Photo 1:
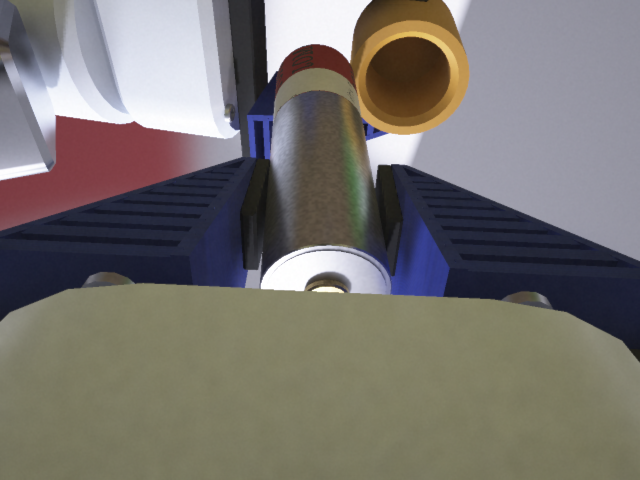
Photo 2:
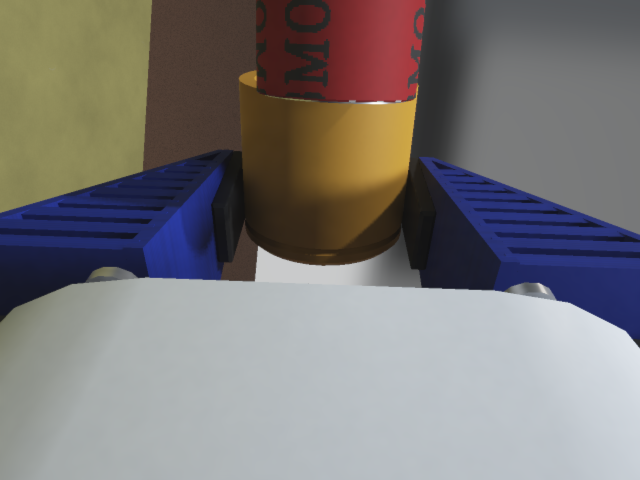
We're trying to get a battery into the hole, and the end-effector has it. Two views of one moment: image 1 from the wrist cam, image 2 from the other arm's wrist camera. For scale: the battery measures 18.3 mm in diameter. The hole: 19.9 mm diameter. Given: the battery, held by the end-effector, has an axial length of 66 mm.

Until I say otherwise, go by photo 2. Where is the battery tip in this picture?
(335, 96)
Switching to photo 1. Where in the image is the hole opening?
(407, 82)
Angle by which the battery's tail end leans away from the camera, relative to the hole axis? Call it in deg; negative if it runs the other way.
1
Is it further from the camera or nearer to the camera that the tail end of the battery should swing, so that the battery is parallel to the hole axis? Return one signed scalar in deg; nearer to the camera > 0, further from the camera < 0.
1
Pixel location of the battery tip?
(315, 82)
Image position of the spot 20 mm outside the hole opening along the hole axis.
(412, 125)
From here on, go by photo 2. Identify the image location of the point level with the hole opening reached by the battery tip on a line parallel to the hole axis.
(335, 109)
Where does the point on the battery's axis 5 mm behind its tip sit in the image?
(338, 50)
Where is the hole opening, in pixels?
(328, 79)
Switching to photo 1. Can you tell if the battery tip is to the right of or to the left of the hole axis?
left
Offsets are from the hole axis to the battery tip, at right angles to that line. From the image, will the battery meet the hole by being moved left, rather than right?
No
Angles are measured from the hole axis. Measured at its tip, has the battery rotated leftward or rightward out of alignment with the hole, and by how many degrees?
Leftward, 7°
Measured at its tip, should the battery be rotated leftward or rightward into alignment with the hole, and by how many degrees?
Rightward, 7°
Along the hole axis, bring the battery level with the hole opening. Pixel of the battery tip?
(316, 79)
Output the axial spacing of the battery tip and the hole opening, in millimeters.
1.5 mm
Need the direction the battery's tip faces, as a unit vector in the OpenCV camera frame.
[-0.03, -0.68, 0.73]
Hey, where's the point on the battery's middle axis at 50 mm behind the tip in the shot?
(322, 222)
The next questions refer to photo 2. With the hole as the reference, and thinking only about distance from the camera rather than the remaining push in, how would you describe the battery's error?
Closer to the camera than the target
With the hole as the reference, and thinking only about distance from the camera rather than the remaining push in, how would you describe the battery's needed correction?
Further from the camera
